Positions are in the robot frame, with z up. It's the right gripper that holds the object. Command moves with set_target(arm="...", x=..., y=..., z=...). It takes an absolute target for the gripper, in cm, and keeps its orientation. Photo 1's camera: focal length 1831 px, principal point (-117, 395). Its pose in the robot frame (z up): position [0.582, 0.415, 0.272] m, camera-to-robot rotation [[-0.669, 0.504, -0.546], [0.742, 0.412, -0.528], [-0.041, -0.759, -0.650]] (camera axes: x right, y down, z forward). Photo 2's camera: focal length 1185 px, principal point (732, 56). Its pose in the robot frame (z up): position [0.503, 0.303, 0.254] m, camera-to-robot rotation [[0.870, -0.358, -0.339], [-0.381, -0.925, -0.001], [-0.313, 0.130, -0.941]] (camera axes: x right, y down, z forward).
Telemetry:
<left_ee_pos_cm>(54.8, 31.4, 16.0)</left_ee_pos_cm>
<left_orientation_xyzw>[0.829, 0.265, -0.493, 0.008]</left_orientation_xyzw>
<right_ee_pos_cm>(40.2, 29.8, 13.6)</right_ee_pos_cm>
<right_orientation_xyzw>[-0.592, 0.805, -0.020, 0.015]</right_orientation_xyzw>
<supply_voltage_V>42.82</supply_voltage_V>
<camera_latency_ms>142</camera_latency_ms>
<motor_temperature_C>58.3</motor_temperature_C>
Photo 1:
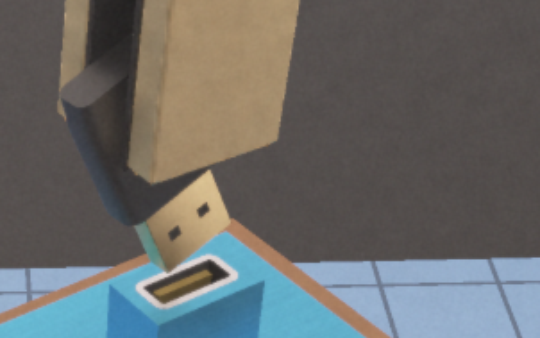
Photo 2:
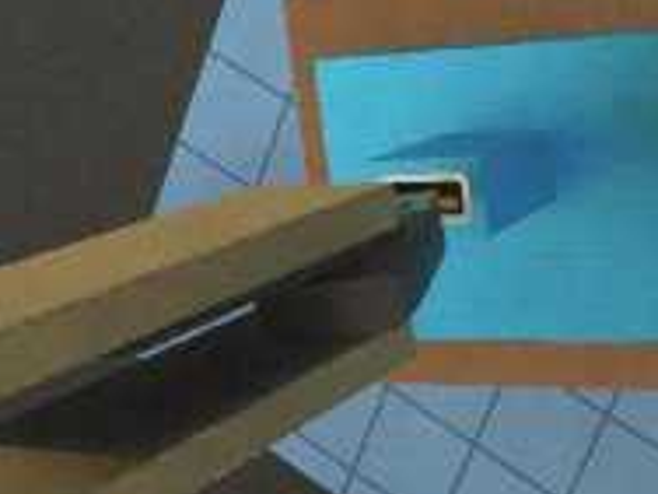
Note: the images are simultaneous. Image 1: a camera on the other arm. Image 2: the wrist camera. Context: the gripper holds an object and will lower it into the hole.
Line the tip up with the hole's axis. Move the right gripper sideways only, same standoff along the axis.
set_target(arm="right", x=40.2, y=29.8, z=13.6)
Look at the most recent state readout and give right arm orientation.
[-0.592, 0.805, -0.020, 0.015]
